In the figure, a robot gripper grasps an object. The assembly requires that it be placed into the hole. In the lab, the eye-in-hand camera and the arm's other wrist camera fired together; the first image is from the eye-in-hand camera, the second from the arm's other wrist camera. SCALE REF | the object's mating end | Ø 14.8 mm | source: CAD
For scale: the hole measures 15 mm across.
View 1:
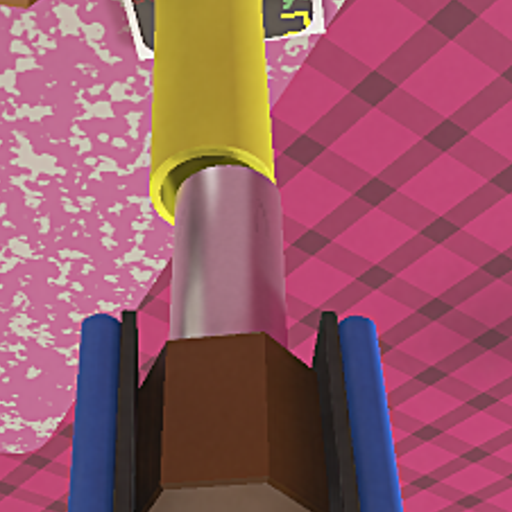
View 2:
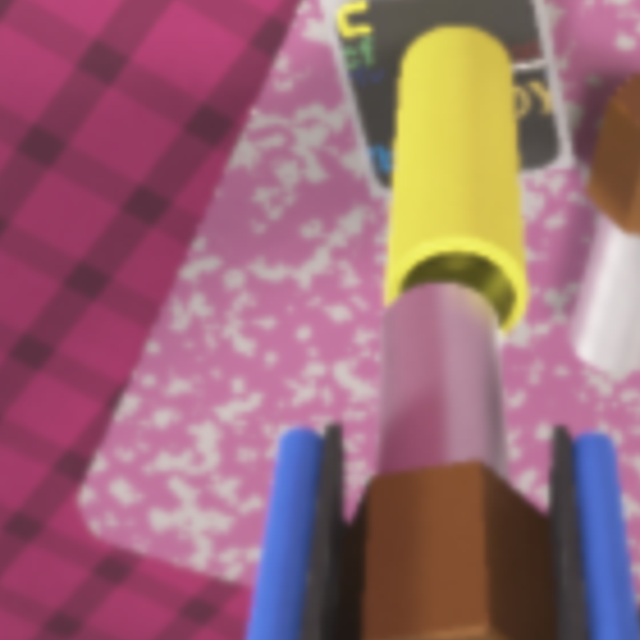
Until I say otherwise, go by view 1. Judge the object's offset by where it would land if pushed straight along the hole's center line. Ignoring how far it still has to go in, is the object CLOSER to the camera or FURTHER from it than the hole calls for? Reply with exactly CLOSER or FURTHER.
CLOSER

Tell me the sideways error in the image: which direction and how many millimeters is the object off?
Right, 2 mm

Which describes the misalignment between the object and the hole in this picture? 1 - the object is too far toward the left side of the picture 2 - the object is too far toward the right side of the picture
2
